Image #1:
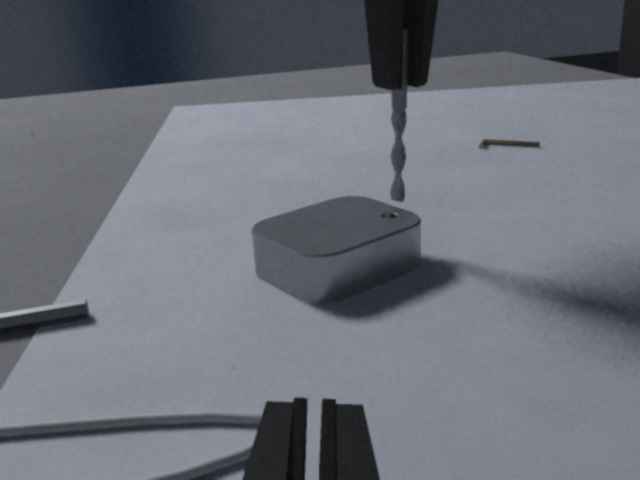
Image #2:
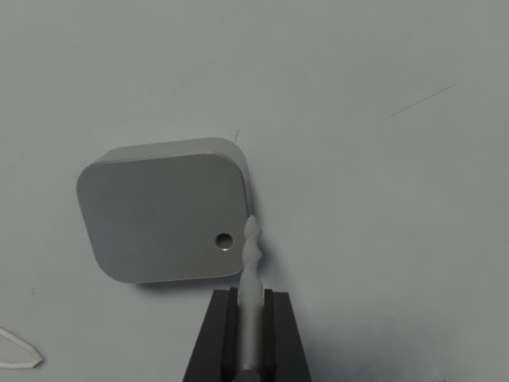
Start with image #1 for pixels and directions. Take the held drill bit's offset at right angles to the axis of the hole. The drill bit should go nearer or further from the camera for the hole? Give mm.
Nearer, 13 mm.
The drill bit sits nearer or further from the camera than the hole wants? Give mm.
Further, 13 mm.
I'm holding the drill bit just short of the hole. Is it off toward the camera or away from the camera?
It's off away from the camera.
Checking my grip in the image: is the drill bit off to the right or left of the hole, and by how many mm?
Right, 3 mm
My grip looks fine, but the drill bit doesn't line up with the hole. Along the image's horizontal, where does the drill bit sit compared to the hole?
To the right of it.
